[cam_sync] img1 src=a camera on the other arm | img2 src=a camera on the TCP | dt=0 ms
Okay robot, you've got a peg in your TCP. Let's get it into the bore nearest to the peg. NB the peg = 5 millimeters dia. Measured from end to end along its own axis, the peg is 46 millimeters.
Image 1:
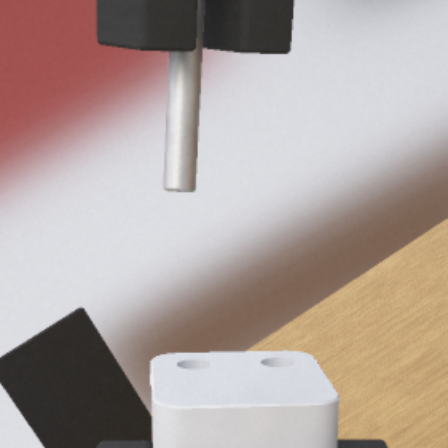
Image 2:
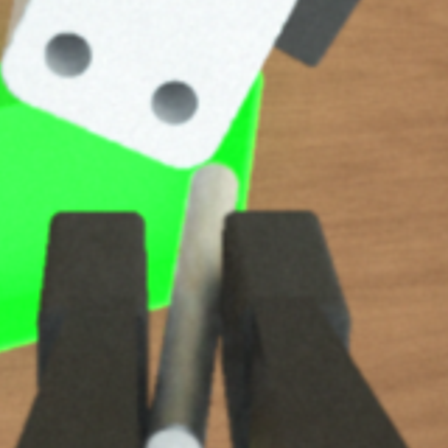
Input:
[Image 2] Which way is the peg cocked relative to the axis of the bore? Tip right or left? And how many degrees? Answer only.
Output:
Right, 7 deg
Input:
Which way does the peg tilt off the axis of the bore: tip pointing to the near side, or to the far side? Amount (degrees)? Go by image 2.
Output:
Near side, 4 deg
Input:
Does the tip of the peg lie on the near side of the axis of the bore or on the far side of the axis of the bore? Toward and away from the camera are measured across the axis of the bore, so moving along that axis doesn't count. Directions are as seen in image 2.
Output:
Near side
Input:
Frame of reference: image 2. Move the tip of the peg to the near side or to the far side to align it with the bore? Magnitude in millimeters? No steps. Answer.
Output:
Far side, 1.5 mm
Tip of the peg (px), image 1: [179, 191]
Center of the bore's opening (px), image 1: [194, 364]
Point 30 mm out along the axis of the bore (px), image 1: [192, 180]
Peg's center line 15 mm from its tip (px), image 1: [184, 88]
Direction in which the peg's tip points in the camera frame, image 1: [-0.06, 0.97, 0.23]
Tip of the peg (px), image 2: [214, 183]
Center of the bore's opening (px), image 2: [174, 103]
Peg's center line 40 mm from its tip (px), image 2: [180, 410]
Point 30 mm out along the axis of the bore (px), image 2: [182, 205]
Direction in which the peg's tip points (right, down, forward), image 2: [0.09, -0.50, 0.86]
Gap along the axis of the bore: 28.7 mm
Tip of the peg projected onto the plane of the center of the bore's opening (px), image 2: [202, 88]
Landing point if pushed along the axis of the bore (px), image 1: [182, 369]
